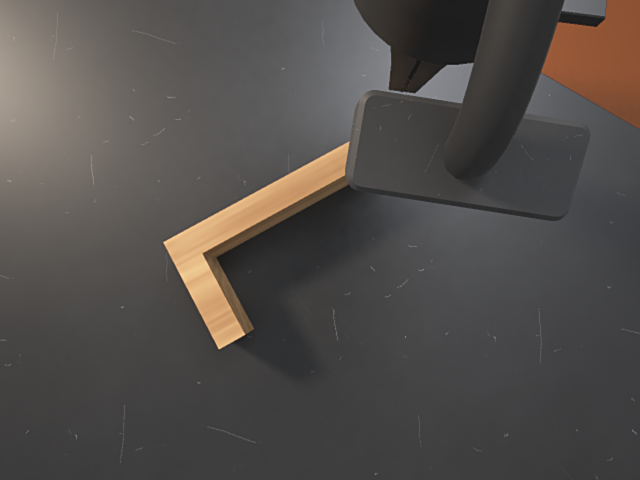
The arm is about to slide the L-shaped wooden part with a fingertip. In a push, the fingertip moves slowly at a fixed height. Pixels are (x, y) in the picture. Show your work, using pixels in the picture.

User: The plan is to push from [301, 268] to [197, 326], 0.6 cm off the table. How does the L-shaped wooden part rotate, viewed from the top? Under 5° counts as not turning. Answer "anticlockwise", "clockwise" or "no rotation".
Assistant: Center of mass: [270, 223]
Looking along the push, its line passes 3.4 cm left of the center of mass.
Pushing on the left turns it clockwise.
Answer: clockwise
